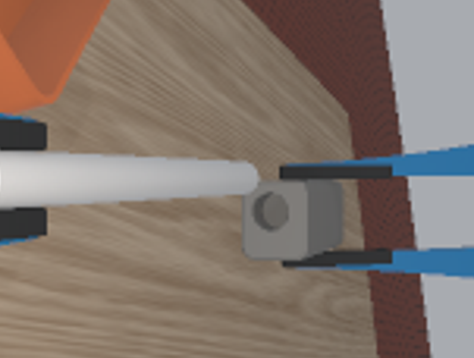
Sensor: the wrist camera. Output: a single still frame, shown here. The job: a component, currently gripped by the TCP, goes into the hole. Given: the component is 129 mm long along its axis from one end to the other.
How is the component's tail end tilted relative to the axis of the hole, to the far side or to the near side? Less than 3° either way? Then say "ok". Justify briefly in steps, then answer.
If it were straight, the component would be seen about 20° from end-on
It's seen about 20° from end-on
Its tail end leans 20 - 20 = 0°
Answer: ok
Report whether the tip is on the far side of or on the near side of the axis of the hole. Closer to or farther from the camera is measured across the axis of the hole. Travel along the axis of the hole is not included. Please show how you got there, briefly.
Tip at (243, 177), hole at (269, 212)
Gap along the axis ≈ 12.7 mm
Pushed straight in, it lands at (257, 177)
Its miss has a component of 10.4 px to the far side
Scale that way ≈ 2.9 px/mm
Offset = 10.4 / 2.9 = 3.6 mm
Answer: far side
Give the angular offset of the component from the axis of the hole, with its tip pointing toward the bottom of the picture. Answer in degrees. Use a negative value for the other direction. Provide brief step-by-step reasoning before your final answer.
Tip at (243, 177)
50 mm back along its center line: (174, 178)
If it were straight, that would be at (174, 178)
The difference has a component of 0.4 px toward the top of the picture
At about 3.96 px/mm, that's 0.4 / 3.96 = 0.1 mm
Its tail end leans asin(0.1 / 50) = 0° that way
Answer: 0
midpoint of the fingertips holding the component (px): (32, 179)
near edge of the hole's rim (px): (287, 210)
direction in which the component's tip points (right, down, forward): [0.25, -0.02, 0.97]
